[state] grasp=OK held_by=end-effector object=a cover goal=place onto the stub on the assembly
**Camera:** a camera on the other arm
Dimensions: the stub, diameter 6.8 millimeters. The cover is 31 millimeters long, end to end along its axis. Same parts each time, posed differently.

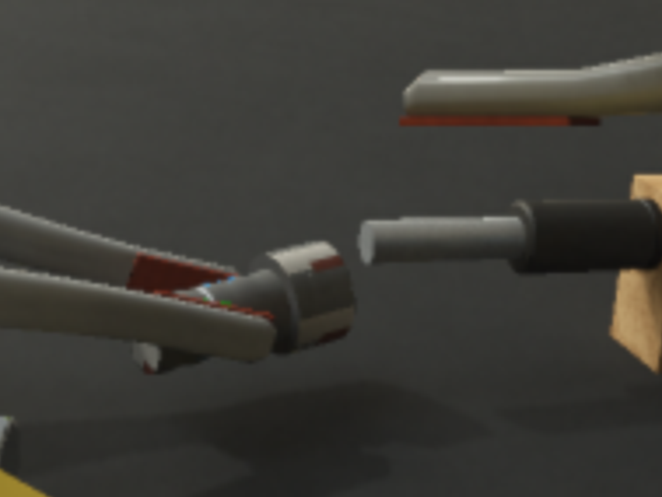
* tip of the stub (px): (366,242)
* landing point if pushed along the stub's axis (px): (361,288)

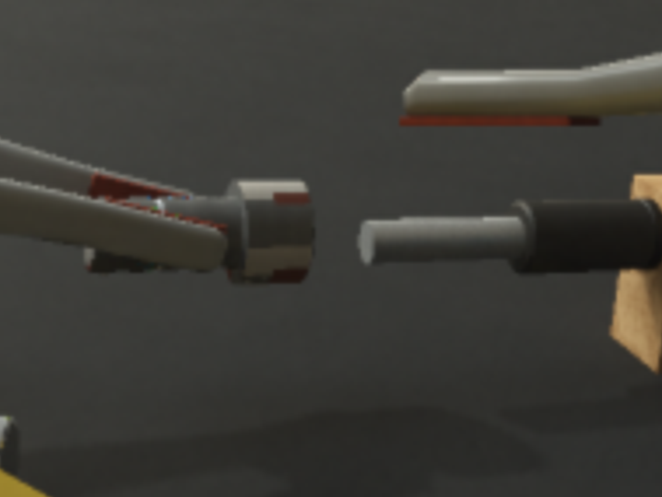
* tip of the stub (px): (366,242)
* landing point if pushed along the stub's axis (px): (369,229)

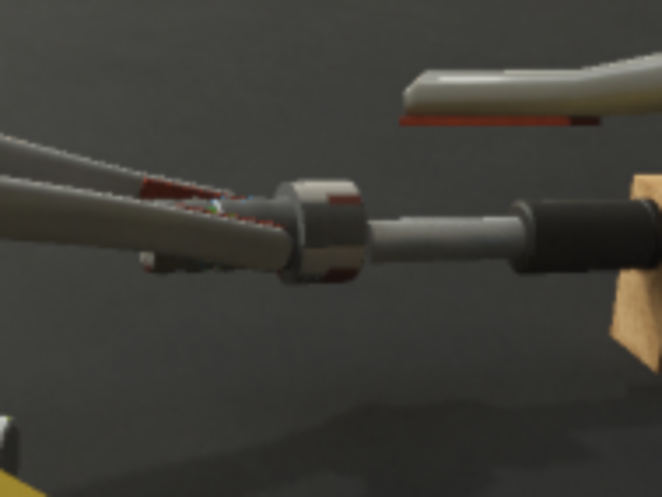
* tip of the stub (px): (366,242)
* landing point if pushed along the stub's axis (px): (368,230)

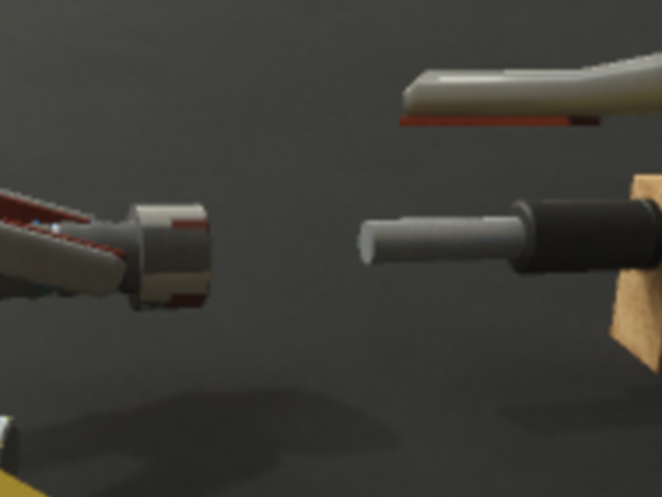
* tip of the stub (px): (366,242)
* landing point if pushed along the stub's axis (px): (357,250)

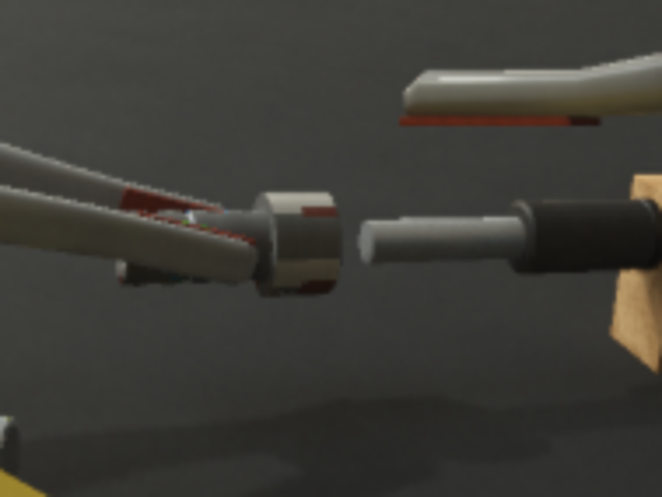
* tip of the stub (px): (366,242)
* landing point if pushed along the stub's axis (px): (366,242)

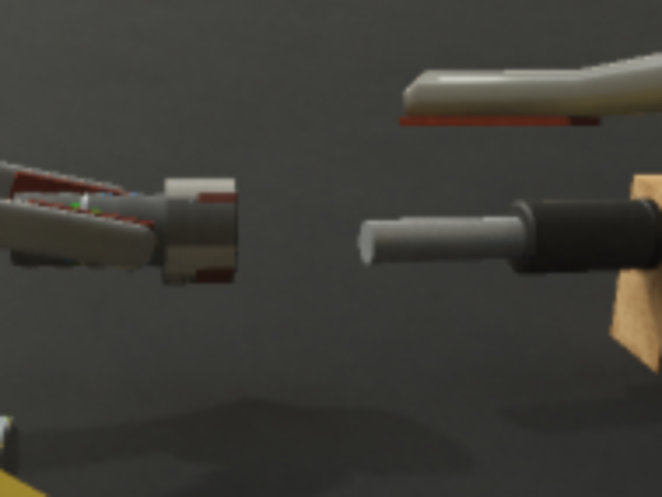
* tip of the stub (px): (366,242)
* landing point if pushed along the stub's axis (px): (368,227)

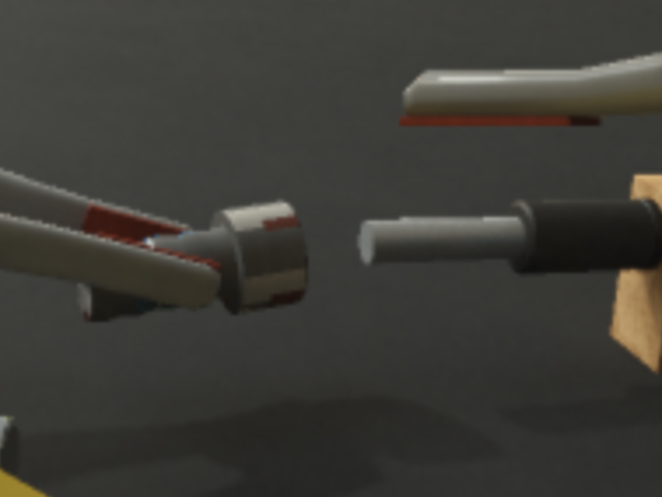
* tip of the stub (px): (366,242)
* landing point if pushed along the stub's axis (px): (365,249)

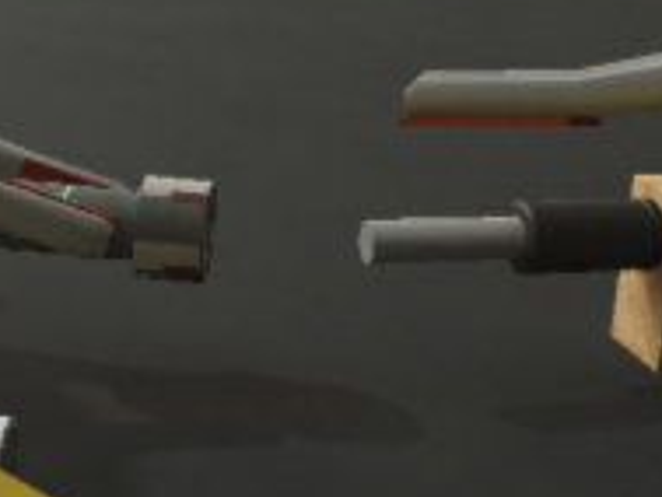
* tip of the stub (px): (366,242)
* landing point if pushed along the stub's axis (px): (354,228)
